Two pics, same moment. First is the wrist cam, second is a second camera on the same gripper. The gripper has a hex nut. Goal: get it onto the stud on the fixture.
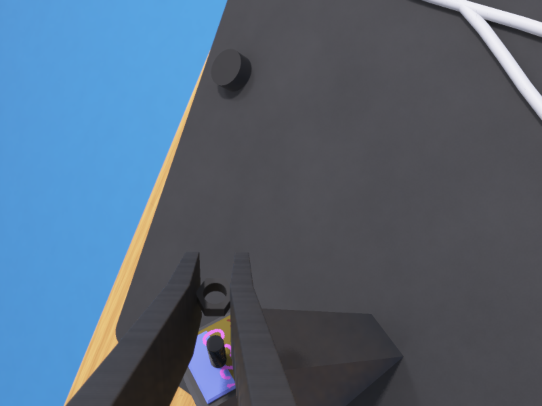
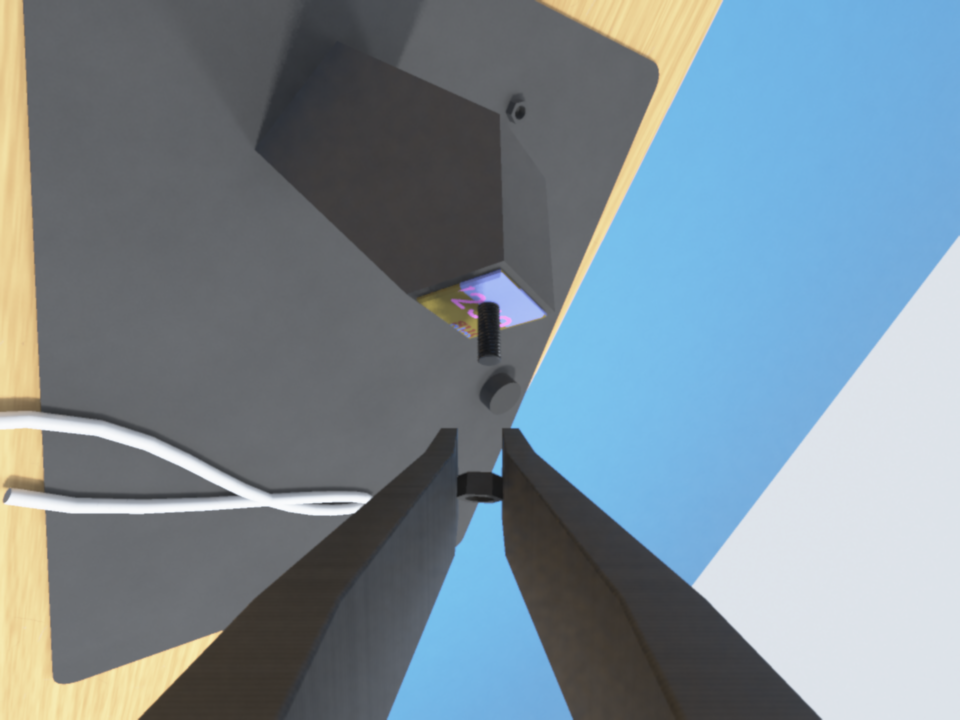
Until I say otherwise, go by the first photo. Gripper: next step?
Tilt the hex nut's rear end 3° to the left, pivoting on its leading end. Move the hex nut 2.5 mm to the left. Then guide it straight on.
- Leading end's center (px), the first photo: (215, 301)
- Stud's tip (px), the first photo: (214, 343)
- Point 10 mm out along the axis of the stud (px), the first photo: (212, 330)
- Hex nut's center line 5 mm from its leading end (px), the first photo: (215, 293)
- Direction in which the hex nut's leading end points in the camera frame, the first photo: [-0.06, 0.59, 0.80]
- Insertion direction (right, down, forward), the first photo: [-0.01, 0.60, 0.80]
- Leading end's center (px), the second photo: (480, 476)
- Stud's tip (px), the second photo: (489, 361)
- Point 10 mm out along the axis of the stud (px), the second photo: (489, 399)
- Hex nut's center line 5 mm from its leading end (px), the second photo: (479, 498)
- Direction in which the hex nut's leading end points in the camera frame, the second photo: [0.04, -0.91, 0.41]
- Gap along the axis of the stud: 28.1 mm
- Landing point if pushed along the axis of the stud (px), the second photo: (479, 363)
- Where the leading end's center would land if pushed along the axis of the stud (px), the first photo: (222, 340)

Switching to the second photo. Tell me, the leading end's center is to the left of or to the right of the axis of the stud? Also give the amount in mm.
Left, 2.4 mm

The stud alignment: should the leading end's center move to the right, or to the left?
Right
